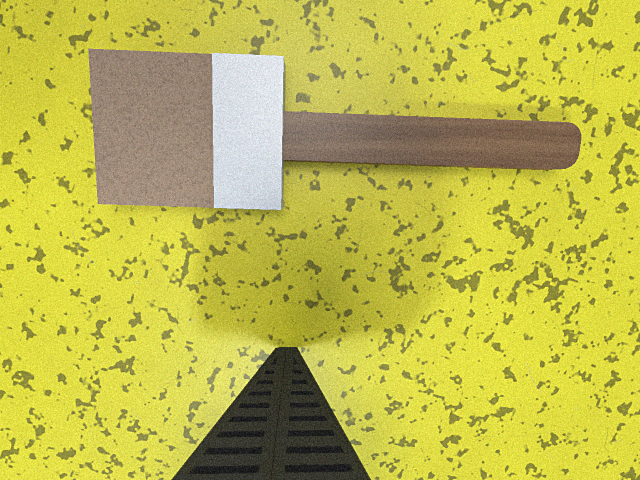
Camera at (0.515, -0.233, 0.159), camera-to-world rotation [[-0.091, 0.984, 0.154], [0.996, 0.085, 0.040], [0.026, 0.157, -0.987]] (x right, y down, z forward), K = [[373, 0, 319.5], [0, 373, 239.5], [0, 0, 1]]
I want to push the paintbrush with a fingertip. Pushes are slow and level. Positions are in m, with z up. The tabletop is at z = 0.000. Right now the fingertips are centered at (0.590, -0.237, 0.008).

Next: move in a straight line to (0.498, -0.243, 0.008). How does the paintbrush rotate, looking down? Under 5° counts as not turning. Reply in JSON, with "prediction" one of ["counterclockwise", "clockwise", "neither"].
{"prediction": "neither"}

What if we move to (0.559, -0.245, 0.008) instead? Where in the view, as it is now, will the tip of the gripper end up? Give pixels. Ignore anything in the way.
(272, 283)

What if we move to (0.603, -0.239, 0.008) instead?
(279, 382)

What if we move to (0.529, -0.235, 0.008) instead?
(302, 213)
